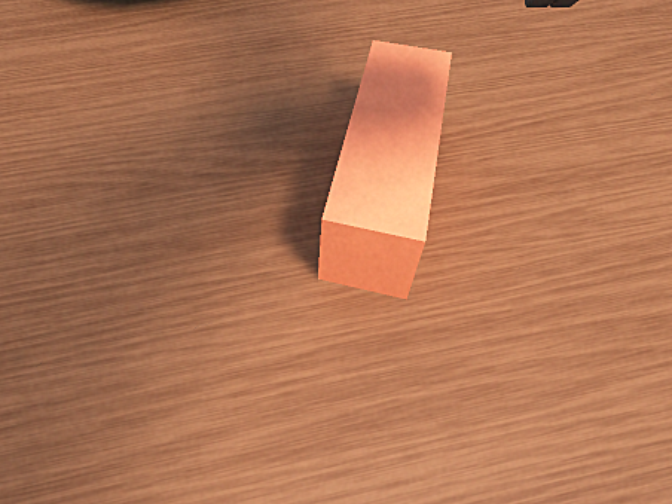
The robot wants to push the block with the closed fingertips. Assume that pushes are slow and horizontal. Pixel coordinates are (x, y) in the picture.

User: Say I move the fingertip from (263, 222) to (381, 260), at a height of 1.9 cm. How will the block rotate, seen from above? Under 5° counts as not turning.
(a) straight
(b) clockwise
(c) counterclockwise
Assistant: c
